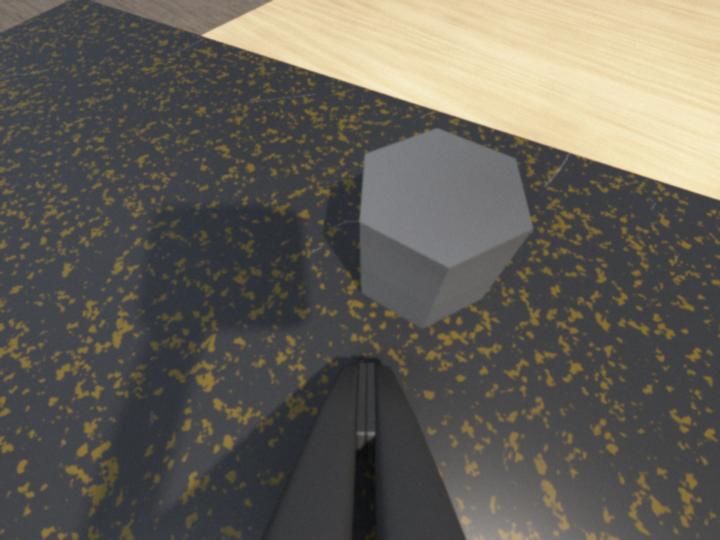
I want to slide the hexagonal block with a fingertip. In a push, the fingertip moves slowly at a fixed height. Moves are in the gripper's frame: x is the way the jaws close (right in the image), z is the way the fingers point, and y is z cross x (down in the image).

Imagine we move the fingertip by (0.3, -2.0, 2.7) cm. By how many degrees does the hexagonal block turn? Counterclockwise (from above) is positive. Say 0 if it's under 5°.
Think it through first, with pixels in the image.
The push goes from (366, 375) to (377, 281).
In the image, it goes mostly up.
The center of mass is at (429, 233). Projected to the push's height, it's at (421, 260).
The push's line passes left of the center of mass.
Pushing up, left of the center of mass, turns it clockwise.
Answer: -10
